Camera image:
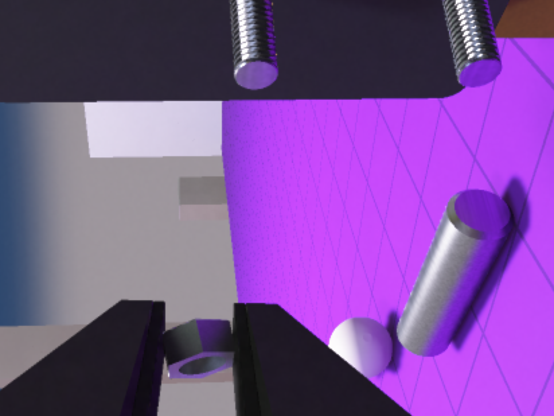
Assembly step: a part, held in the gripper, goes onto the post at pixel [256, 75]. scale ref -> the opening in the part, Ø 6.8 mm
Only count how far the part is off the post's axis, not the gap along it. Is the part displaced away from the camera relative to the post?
Yes
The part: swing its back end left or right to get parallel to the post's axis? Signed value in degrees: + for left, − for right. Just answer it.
10
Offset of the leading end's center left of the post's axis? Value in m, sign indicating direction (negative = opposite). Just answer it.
0.010
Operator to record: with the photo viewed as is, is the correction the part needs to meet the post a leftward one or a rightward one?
Rightward
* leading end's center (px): (195, 332)
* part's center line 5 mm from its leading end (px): (202, 365)
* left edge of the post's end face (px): (234, 76)
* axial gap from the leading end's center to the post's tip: 0.028 m
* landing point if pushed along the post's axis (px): (189, 164)
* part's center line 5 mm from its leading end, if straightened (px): (196, 365)
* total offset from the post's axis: 0.022 m
